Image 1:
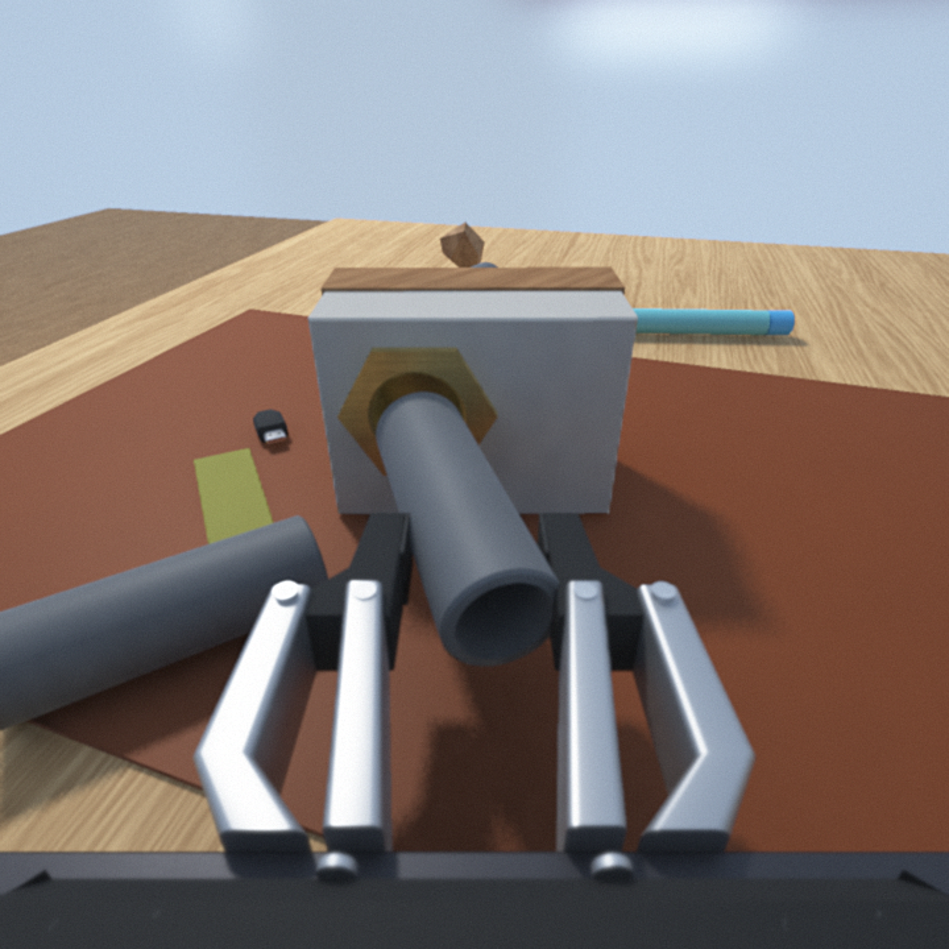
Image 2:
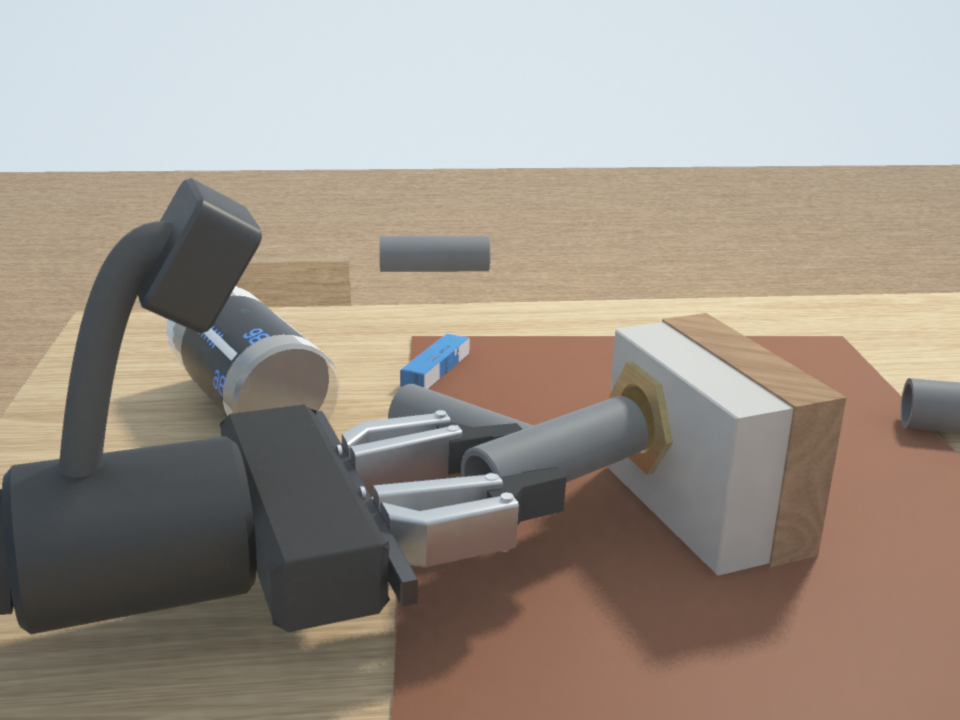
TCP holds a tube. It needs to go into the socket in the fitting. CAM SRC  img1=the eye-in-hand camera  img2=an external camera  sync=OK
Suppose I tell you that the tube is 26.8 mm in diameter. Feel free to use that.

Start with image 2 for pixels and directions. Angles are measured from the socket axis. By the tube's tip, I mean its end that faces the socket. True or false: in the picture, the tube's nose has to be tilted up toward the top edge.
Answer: False
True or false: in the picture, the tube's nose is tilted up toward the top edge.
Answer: True
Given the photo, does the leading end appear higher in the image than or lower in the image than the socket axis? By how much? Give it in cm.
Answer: Lower, 0.22 cm
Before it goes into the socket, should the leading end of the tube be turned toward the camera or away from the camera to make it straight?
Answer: toward
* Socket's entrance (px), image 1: (417, 417)
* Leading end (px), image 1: (419, 432)
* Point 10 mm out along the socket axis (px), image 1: (414, 433)
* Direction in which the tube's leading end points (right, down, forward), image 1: [-0.28, -0.53, 0.80]
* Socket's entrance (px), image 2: (636, 418)
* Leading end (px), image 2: (625, 425)
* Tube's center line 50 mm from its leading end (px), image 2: (540, 457)
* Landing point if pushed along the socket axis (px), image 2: (637, 423)
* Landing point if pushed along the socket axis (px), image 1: (421, 422)
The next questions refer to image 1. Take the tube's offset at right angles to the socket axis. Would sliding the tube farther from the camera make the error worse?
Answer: Yes
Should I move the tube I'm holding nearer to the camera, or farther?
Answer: I should move it nearer.
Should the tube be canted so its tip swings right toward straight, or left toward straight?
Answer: Right
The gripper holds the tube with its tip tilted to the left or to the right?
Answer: The tip is tilted to the left.
